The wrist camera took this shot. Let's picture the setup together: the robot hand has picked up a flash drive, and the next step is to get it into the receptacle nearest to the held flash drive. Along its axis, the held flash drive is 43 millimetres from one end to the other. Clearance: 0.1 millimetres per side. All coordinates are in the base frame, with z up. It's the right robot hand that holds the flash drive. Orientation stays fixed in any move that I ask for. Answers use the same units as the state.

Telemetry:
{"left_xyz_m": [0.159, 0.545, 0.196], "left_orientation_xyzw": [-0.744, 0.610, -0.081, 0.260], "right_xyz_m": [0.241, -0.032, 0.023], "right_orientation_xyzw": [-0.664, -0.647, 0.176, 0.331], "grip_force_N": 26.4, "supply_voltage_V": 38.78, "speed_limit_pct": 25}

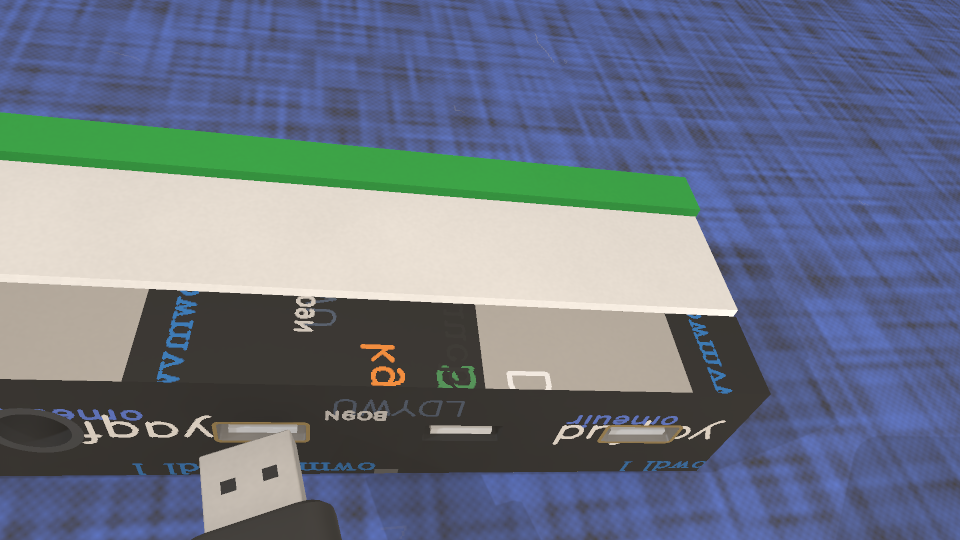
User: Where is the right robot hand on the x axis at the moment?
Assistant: 0.241 m
